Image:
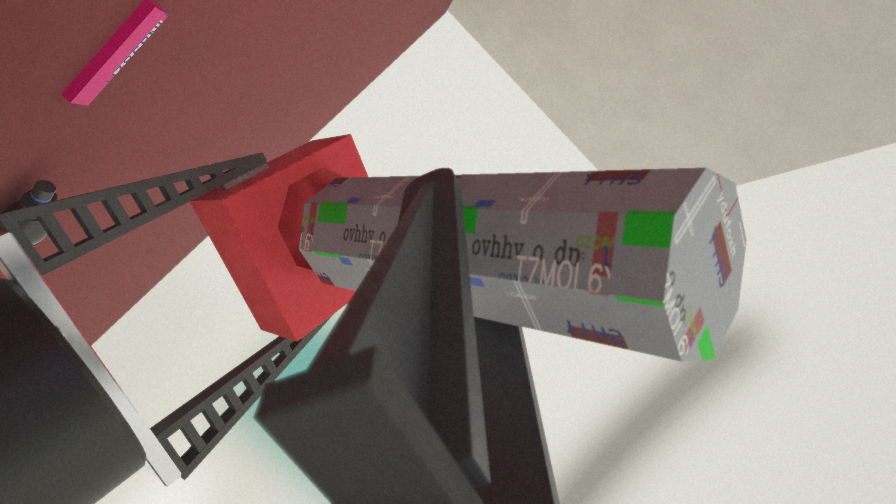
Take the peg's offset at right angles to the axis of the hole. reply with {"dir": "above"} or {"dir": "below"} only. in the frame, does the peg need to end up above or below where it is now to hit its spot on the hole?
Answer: {"dir": "above"}
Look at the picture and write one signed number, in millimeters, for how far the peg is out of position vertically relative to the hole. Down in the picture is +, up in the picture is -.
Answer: +3.9 mm
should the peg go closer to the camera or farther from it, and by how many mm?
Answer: farther from the camera, 0.8 mm
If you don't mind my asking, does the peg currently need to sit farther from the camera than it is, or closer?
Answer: farther
